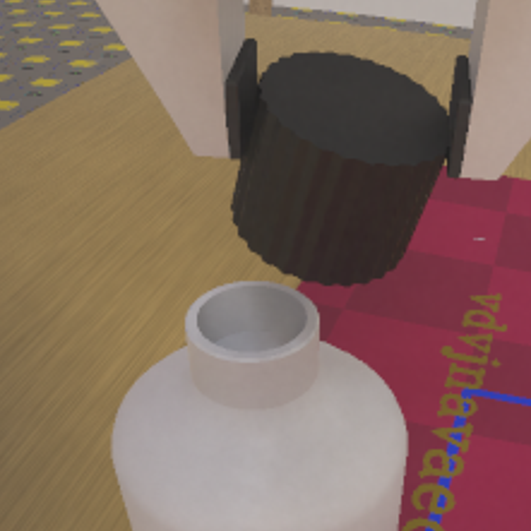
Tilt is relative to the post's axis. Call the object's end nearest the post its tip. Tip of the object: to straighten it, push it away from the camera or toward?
Toward

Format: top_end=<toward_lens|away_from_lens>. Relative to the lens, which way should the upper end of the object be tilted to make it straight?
top_end=away_from_lens

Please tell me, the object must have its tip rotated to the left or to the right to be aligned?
To the right.

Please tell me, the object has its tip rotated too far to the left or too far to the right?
Too far to the left.

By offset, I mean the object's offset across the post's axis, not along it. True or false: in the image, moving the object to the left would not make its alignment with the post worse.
True

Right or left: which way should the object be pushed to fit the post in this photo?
It should be pushed to the left.

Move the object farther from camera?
Yes

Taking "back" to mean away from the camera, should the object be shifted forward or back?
back

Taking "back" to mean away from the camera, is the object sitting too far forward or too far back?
too far forward
